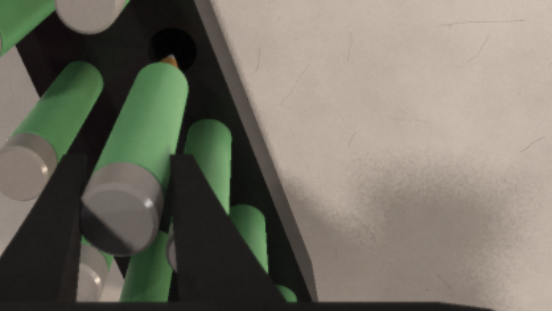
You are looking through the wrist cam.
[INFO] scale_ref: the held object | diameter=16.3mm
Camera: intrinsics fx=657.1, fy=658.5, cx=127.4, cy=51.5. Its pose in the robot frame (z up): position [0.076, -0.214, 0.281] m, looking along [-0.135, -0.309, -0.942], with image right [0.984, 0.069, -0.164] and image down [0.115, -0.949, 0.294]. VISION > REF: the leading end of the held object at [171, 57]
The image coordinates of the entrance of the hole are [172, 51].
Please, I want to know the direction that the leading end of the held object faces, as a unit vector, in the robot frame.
[0.00, 0.00, -1.00]

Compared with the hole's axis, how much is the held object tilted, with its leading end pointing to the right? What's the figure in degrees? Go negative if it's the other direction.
0

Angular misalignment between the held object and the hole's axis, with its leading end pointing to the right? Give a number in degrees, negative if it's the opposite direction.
0

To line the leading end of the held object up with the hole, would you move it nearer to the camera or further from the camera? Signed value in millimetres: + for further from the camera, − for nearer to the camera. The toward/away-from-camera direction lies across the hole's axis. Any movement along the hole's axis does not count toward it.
0.0

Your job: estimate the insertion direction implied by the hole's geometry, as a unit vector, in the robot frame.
[0.00, 0.00, -1.00]
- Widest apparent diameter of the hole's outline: 49 px
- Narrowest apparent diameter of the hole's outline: 46 px
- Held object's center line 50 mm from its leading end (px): [153, 112]
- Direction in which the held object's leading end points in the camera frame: [0.16, -0.29, 0.94]
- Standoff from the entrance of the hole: 6.2 mm
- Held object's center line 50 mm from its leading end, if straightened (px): [152, 112]
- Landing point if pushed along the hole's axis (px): [173, 51]
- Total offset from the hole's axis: 0.4 mm
